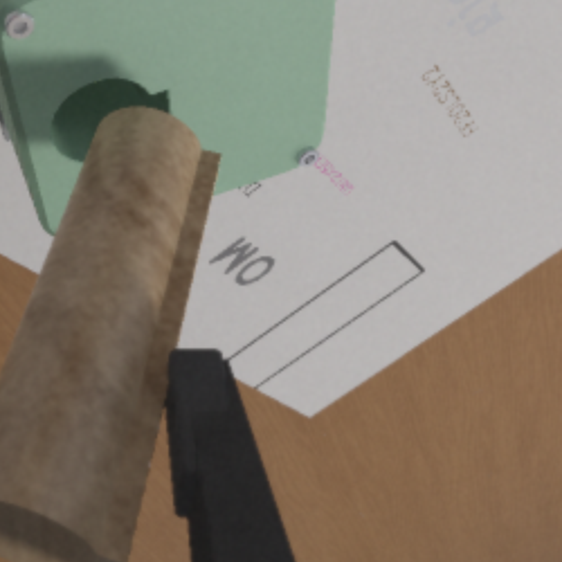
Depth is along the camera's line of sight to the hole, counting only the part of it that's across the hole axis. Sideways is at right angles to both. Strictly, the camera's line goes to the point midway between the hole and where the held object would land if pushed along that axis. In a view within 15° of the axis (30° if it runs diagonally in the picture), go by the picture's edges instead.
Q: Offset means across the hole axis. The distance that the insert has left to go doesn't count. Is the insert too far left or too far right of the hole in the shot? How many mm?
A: Right, 5.7 mm

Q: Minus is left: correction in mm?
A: -5.7 mm

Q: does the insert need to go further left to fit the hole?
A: yes

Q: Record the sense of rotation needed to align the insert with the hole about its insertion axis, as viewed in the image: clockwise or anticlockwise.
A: anticlockwise

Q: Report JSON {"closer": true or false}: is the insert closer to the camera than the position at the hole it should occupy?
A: {"closer": true}

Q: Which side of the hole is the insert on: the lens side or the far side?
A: the lens side

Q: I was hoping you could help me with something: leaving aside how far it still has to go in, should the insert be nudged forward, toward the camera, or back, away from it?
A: back

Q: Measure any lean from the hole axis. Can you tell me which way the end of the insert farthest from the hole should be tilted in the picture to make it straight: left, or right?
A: Right
